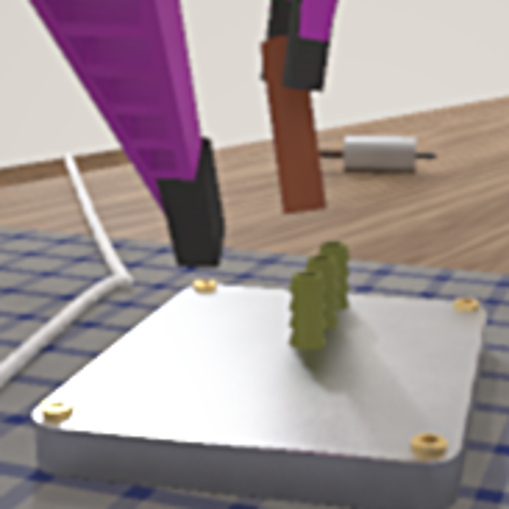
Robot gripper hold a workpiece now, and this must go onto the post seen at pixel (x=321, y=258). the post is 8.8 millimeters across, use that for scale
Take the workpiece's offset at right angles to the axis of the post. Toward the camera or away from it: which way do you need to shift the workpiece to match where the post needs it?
Toward
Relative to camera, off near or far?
Far
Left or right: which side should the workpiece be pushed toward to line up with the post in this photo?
right
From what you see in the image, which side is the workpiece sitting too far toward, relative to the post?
The left
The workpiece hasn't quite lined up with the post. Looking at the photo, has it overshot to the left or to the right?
It has overshot to the left.
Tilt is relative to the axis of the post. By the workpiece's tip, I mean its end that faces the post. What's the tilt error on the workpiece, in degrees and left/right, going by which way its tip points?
8.1° right
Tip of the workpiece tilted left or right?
Right
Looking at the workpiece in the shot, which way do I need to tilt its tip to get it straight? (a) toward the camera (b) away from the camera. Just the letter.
b
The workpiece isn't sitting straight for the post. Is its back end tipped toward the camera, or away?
Away
